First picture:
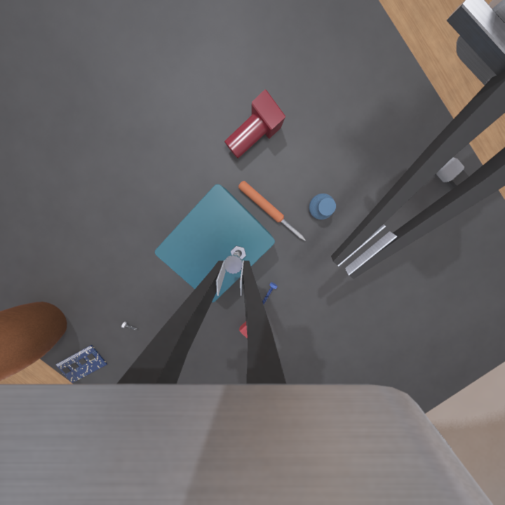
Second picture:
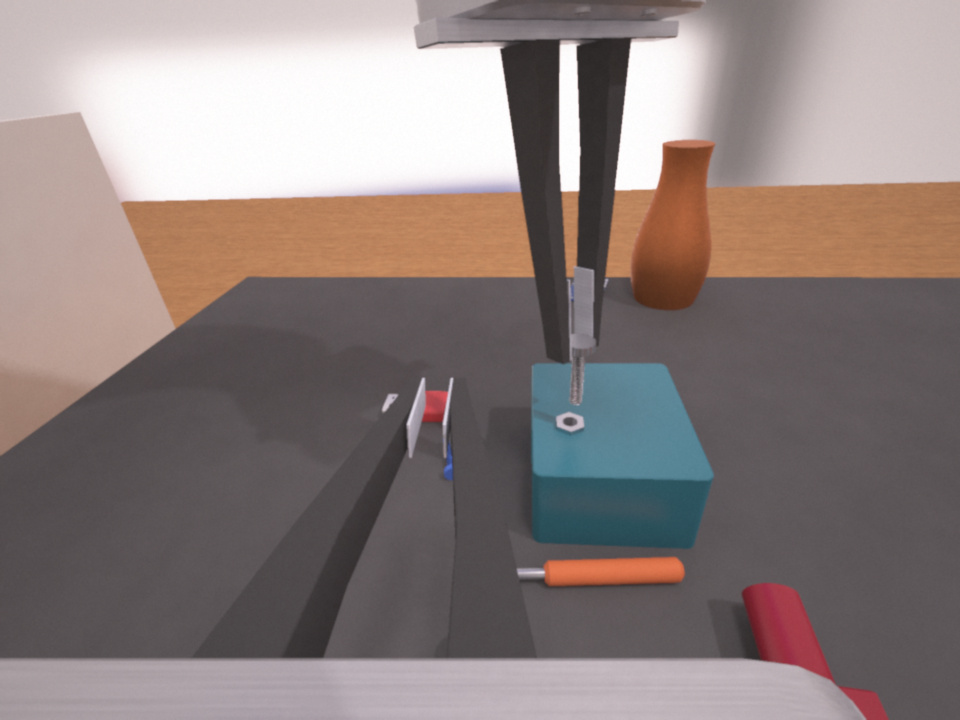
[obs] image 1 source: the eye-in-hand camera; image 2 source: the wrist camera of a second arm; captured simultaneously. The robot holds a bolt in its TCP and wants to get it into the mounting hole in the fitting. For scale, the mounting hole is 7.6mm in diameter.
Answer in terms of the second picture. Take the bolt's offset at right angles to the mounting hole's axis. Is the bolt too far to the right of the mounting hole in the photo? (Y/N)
Y
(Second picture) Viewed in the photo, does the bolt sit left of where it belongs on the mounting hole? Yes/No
No
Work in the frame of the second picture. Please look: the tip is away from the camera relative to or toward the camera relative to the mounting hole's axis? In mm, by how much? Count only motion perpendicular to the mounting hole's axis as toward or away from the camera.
toward, 0.5 mm
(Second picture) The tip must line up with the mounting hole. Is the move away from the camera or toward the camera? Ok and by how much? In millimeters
away, 0.5 mm
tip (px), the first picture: (236, 254)
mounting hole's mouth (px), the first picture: (238, 253)
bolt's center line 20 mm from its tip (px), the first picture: (234, 260)
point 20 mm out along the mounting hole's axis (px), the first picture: (237, 258)
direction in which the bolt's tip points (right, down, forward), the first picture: [0.00, -0.22, 0.98]
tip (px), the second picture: (575, 401)
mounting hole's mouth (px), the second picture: (570, 421)
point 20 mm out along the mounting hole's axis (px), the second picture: (571, 389)
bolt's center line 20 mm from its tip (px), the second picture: (578, 367)
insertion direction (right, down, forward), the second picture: [0.05, 0.85, 0.53]
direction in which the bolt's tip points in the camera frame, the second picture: [0.05, 0.85, 0.52]
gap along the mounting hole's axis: 13.1 mm
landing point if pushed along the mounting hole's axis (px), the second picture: (574, 422)
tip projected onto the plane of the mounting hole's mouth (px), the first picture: (237, 251)
